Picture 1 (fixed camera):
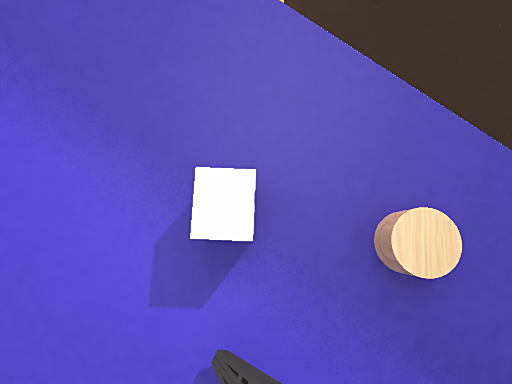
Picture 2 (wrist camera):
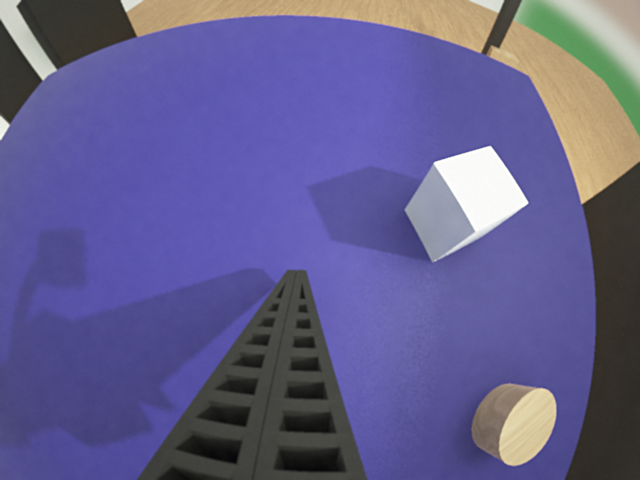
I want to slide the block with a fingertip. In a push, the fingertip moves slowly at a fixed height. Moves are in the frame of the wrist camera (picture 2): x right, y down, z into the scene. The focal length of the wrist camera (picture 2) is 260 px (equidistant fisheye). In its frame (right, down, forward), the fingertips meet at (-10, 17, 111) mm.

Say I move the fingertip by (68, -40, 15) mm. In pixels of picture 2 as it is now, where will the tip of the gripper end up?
(431, 195)

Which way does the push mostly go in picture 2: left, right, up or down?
right

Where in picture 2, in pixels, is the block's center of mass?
(463, 206)

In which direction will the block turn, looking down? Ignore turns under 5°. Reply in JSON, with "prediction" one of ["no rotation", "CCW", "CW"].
{"prediction": "CW"}
